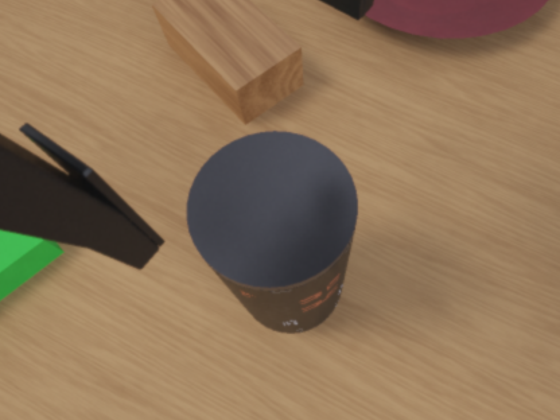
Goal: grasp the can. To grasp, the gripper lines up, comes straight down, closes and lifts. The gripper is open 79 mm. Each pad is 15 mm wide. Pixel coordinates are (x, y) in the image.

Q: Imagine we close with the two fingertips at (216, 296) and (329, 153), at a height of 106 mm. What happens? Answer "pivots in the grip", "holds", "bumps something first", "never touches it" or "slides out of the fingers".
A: holds
